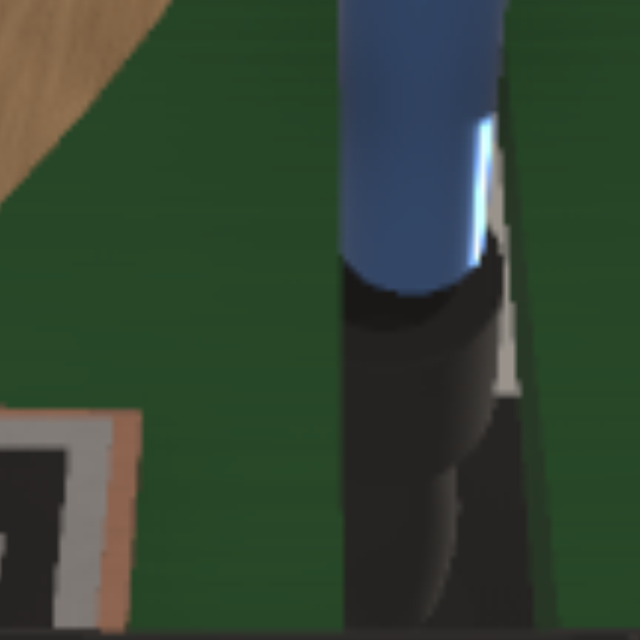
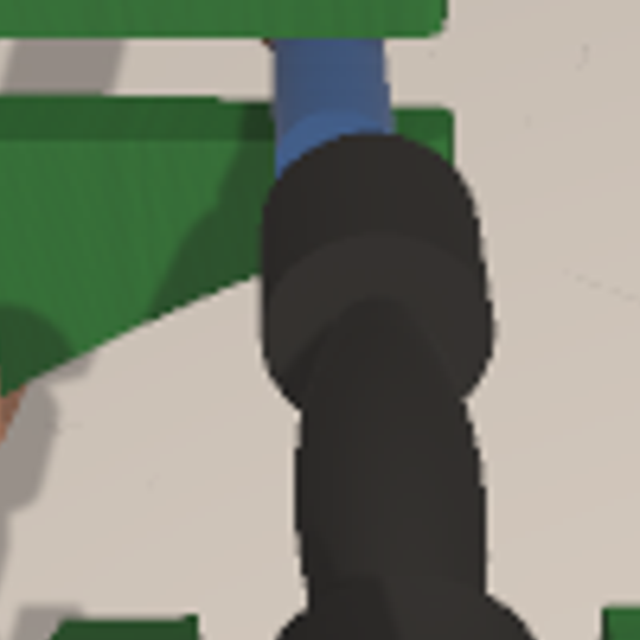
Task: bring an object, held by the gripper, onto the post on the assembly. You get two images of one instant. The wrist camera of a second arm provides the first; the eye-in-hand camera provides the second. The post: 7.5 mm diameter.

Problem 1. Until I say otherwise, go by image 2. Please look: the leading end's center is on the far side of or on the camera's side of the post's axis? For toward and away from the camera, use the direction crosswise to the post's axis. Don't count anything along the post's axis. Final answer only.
far side
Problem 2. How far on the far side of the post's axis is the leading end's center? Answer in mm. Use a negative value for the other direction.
+1.2
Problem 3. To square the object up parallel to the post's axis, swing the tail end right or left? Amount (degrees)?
0°
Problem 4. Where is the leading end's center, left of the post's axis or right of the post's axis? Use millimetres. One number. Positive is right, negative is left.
+1.7
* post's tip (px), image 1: (410, 232)
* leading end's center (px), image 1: (384, 267)
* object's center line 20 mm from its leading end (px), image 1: (382, 454)
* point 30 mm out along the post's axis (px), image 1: (396, 511)
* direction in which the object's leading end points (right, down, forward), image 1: [-0.02, -0.70, -0.71]
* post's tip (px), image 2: (336, 165)
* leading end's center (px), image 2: (369, 227)
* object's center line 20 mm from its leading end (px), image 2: (383, 409)
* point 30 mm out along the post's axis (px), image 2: (353, 442)
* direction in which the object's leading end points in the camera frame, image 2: [0.00, -0.57, 0.82]
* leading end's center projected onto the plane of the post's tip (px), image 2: (365, 181)
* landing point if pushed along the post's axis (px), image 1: (386, 204)
